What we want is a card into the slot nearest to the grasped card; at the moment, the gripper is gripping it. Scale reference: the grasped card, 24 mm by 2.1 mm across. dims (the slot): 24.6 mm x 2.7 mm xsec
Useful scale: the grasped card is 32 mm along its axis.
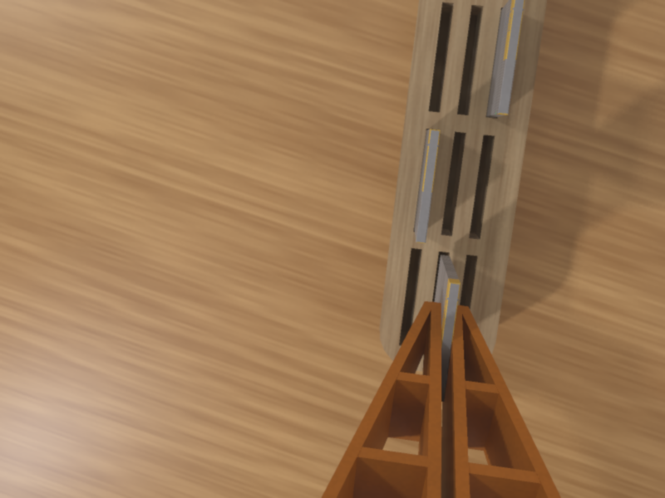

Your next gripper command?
It's lined up and straight, so slide it straight in.

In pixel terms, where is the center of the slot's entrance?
x=437, y=301

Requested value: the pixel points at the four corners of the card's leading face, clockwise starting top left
x=440, y=254, x=449, y=255, x=436, y=353, x=427, y=352

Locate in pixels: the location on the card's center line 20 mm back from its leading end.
x=443, y=326

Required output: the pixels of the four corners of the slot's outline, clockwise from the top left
x=438, y=251, x=449, y=252, x=436, y=350, x=425, y=348

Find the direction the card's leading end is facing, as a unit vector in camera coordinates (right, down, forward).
[0.10, -0.16, 0.98]

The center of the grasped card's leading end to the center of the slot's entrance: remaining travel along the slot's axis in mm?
Can't tell exactly from nearly end-on: probably 0 to 11 mm. A look from the side would help.

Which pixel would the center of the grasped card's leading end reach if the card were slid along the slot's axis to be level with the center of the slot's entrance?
x=437, y=301

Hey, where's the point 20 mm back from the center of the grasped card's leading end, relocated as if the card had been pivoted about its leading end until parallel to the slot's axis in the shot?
x=443, y=326

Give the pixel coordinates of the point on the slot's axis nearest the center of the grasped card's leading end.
x=438, y=304
